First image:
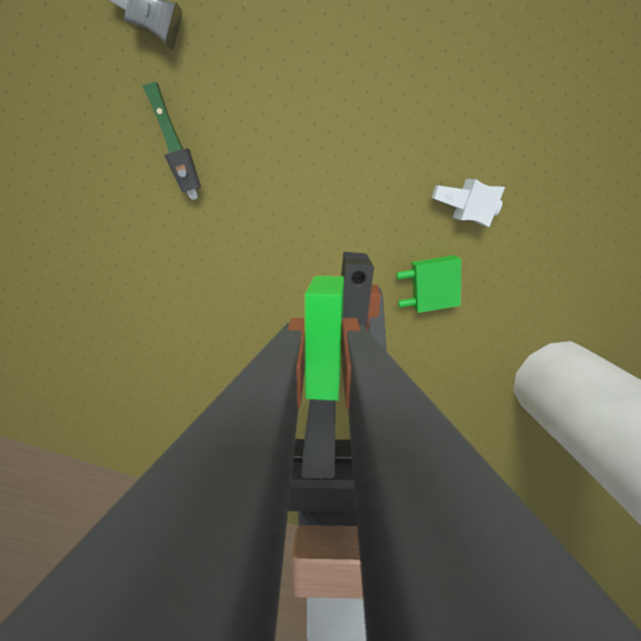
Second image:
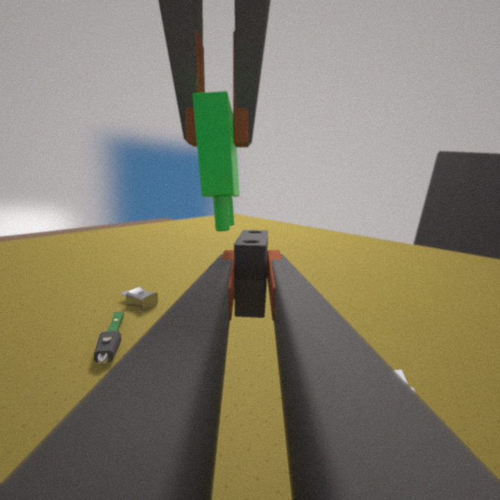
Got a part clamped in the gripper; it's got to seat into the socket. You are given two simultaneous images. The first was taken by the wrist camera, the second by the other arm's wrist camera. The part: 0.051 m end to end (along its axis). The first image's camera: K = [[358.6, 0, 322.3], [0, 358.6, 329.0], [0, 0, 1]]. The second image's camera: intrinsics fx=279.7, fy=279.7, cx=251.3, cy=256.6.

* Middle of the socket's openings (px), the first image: (355,302)
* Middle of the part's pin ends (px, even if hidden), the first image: (330,311)
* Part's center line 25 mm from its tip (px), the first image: (326,327)
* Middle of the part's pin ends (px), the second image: (225,228)
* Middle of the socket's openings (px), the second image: (253,236)
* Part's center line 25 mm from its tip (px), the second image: (221,171)
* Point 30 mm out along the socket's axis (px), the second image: (253,170)
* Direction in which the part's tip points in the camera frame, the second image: [0.05, 0.98, 0.20]
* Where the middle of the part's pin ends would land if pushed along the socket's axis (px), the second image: (225,237)
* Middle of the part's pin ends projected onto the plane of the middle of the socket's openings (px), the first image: (330,308)

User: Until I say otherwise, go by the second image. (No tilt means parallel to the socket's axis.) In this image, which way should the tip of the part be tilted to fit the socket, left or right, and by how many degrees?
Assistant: Left, 3 degrees

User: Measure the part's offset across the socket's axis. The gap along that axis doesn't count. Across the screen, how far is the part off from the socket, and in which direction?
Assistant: 13 mm to the left

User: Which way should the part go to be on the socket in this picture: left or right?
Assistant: right

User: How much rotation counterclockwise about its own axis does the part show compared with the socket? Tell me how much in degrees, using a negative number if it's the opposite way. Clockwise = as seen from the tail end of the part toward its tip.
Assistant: 4

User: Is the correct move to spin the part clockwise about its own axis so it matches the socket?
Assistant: Yes

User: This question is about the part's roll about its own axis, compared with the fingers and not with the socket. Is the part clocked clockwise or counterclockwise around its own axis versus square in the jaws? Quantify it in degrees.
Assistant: 0°

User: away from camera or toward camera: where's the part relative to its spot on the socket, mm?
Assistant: toward camera, 3 mm

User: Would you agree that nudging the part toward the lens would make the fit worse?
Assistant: Yes

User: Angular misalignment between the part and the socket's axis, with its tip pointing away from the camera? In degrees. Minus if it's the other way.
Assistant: -4
